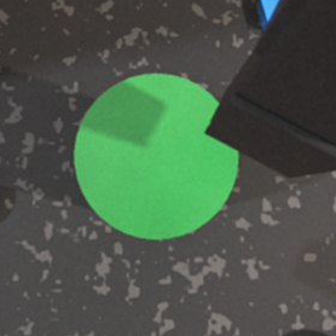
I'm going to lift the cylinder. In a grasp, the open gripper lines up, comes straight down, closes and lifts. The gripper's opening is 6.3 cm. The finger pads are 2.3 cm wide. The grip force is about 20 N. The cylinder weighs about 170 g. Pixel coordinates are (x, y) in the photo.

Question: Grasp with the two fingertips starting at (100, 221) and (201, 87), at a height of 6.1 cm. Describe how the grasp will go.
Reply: It's held firmly, and lifts cleanly.
